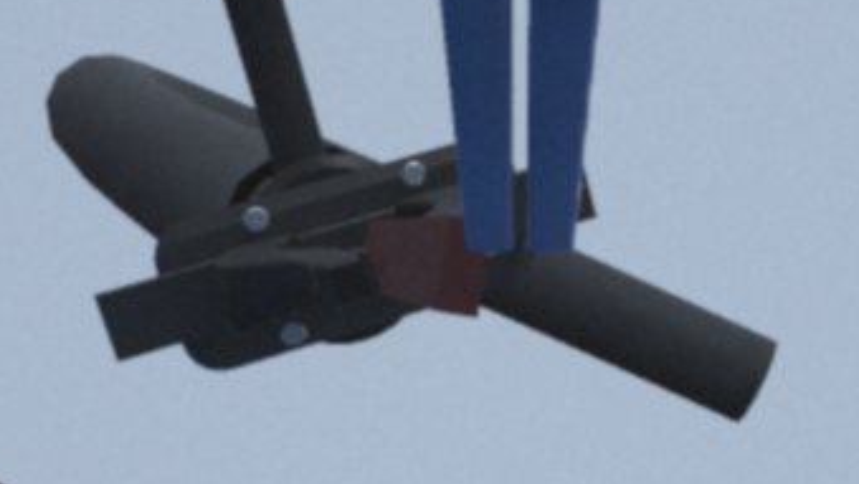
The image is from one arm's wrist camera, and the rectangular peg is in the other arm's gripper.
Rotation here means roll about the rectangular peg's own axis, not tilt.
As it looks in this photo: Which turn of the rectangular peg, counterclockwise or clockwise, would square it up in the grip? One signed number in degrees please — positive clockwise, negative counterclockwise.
-26

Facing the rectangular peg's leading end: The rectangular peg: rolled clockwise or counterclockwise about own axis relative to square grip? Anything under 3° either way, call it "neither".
Clockwise

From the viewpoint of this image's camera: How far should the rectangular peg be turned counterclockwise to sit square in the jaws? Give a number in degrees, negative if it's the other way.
26
